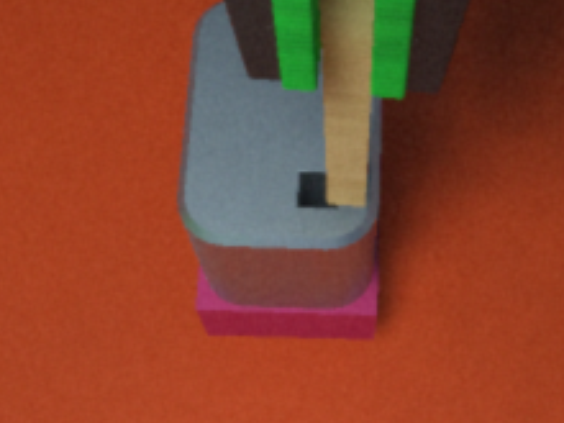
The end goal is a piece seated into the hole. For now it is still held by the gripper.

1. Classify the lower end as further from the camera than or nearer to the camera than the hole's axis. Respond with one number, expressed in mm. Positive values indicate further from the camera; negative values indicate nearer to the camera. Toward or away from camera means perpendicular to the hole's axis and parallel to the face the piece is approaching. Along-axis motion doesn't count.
-2.6
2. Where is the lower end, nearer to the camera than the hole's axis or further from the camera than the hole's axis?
Nearer
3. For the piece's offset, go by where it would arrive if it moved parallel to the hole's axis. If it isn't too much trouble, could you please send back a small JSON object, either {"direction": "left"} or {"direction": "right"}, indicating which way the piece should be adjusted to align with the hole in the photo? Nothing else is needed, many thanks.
{"direction": "left"}
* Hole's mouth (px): (317, 189)
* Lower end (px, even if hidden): (347, 189)
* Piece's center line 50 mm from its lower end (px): (348, 47)
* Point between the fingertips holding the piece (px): (349, 27)
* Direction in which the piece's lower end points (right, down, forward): [-0.07, 0.31, 0.95]
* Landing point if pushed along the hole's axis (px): (347, 200)
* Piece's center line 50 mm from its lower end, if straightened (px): (348, 47)
